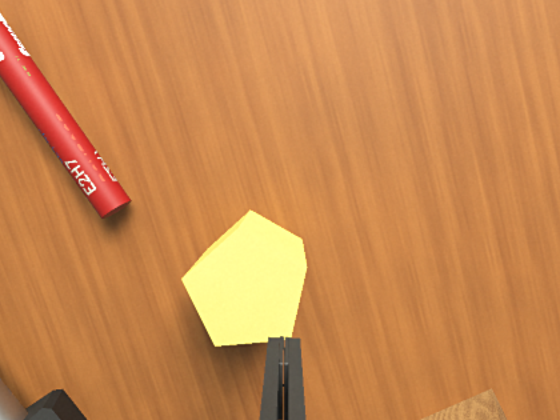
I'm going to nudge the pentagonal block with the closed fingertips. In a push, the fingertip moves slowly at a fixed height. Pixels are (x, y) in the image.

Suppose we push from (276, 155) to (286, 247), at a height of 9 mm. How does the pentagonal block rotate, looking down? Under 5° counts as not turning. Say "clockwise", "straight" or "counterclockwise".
clockwise
